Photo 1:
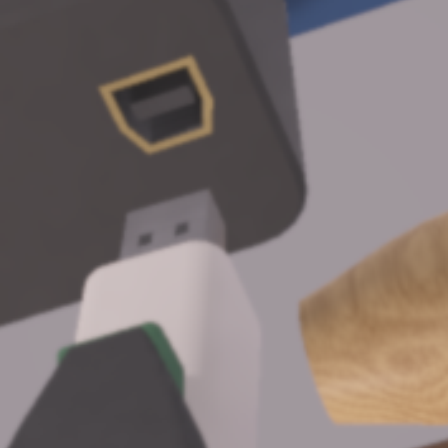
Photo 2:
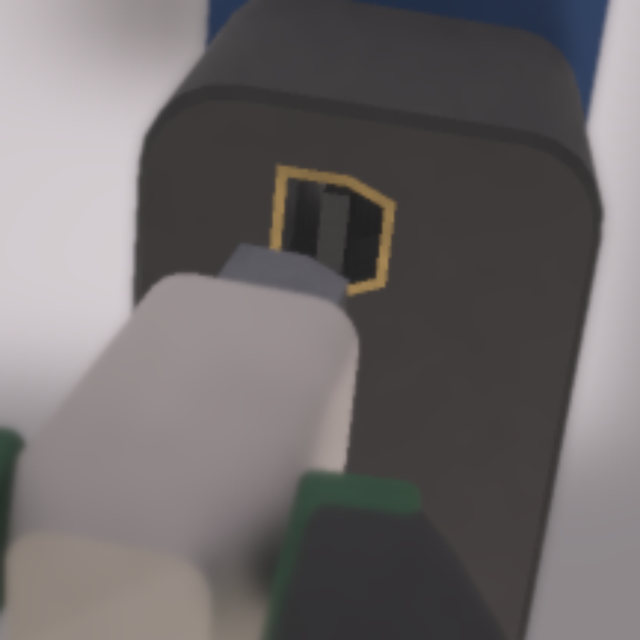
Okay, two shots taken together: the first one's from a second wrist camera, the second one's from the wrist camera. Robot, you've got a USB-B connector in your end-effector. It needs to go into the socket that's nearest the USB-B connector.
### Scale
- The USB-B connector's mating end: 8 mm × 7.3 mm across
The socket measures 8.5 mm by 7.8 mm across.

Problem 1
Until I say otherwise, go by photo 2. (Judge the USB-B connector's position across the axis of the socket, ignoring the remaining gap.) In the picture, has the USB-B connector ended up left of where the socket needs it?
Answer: Yes

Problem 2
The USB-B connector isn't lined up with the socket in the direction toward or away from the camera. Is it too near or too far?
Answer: Too near

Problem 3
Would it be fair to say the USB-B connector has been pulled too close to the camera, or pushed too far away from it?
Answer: pulled

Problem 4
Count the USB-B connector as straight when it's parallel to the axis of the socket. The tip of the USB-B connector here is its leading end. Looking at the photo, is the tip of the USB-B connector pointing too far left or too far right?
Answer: It's pointing too far right.

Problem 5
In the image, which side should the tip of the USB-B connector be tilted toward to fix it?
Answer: Left

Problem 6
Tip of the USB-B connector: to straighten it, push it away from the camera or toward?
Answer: Away

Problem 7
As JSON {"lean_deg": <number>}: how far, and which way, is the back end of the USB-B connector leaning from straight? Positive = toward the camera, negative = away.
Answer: {"lean_deg": -4}

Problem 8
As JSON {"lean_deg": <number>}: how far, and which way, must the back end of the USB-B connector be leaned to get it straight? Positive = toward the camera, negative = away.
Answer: {"lean_deg": 4}
